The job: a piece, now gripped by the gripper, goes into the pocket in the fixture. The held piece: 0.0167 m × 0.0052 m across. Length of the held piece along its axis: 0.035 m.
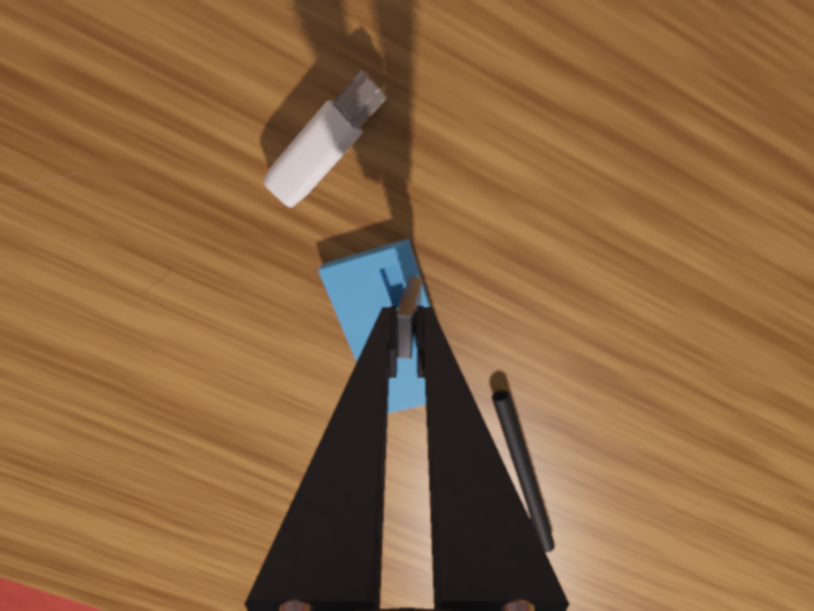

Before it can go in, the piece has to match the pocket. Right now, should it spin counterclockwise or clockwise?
counterclockwise
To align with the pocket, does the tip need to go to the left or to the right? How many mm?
left, 8.7 mm
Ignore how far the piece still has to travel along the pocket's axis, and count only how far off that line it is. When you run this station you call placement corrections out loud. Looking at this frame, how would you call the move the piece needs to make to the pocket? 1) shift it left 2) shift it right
1
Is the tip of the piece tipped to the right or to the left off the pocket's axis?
right
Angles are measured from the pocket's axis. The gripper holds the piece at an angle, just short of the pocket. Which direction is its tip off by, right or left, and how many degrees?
Right, 4 degrees
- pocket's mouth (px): (394, 287)
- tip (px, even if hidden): (415, 295)
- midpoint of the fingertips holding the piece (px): (406, 319)
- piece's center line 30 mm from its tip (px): (406, 331)
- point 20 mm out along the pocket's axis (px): (391, 307)
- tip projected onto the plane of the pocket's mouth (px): (415, 288)
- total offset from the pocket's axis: 8.8 mm
